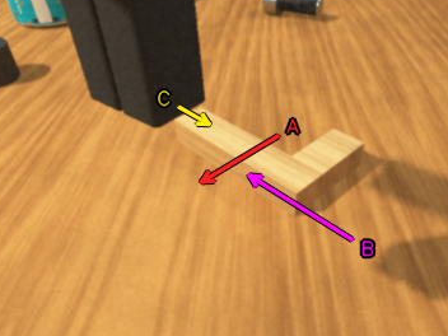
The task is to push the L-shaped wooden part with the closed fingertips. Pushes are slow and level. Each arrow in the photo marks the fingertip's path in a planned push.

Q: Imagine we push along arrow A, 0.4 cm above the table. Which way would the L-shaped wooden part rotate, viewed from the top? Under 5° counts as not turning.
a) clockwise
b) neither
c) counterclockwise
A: c
